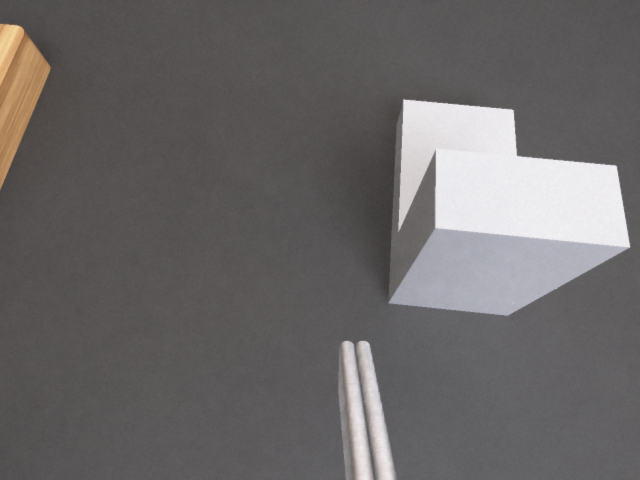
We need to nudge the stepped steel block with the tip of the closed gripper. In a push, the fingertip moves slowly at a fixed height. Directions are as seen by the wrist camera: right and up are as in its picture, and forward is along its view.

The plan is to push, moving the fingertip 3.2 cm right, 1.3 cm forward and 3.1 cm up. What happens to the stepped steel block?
It slides along with almost no turn.
